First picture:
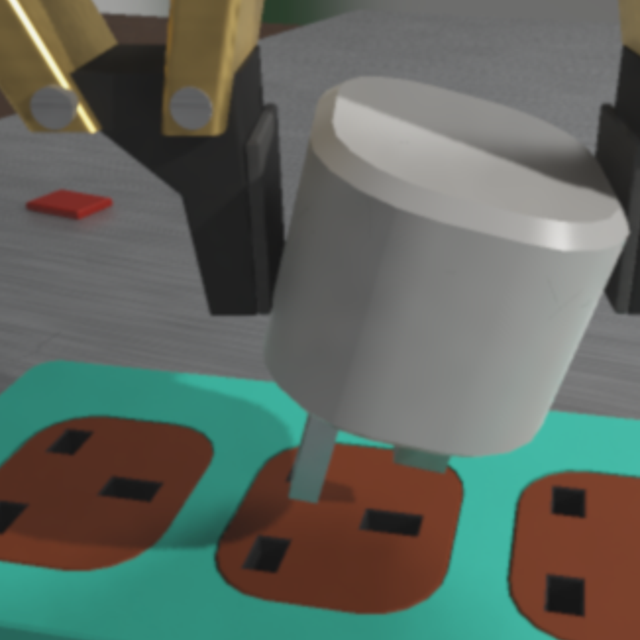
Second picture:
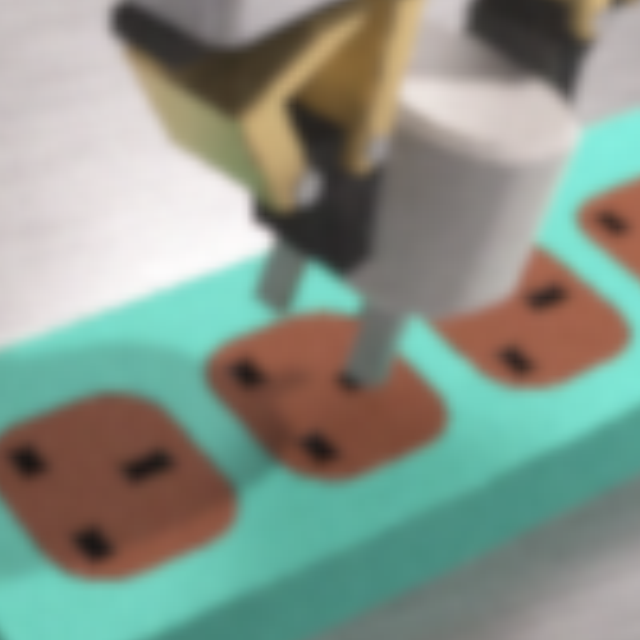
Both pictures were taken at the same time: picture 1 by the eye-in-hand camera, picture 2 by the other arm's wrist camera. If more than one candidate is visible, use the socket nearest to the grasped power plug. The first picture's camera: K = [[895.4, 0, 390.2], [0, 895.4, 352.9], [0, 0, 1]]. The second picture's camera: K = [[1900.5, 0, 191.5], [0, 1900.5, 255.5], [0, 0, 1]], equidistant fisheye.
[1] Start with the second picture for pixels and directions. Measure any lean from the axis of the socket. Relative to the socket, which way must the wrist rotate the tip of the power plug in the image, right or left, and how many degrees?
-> Right, 13 degrees
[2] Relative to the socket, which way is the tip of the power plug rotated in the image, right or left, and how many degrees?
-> Left, 13 degrees
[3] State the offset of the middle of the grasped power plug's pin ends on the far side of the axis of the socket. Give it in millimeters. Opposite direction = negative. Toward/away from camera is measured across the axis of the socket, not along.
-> 3
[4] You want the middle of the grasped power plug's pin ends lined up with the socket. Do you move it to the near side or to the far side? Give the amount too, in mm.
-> Near side, 3 mm
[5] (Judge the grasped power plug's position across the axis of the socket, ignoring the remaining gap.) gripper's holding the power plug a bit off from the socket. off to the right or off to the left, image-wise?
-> to the right
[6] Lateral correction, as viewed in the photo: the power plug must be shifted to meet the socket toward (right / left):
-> Left
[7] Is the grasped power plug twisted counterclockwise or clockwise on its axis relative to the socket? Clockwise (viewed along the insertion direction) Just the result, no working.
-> Counterclockwise
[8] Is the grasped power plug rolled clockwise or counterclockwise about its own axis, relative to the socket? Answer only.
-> Counterclockwise
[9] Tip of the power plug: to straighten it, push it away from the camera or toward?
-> Away
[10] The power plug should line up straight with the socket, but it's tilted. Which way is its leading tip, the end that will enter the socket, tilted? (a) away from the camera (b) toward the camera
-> b
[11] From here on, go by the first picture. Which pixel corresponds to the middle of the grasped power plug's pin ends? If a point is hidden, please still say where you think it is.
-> [370, 452]
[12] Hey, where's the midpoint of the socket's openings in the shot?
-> [345, 516]
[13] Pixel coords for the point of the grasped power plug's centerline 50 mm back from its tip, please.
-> [471, 147]
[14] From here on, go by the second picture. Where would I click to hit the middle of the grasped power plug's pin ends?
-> [350, 328]
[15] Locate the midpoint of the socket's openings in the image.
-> [326, 391]
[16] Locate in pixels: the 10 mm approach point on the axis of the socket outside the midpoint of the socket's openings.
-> [331, 349]
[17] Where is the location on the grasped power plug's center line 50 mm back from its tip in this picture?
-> [449, 79]
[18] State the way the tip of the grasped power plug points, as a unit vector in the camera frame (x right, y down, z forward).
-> [-0.28, 0.82, 0.50]
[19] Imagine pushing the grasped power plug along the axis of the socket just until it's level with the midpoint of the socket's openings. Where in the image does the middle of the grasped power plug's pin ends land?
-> [343, 381]
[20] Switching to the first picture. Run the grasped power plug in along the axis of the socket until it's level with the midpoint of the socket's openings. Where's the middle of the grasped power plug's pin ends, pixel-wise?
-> [371, 518]
